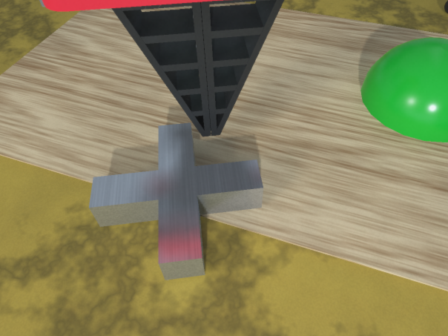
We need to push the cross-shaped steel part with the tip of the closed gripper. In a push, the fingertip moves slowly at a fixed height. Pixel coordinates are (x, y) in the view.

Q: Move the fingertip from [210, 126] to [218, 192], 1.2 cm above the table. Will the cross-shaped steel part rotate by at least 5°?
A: Yes.
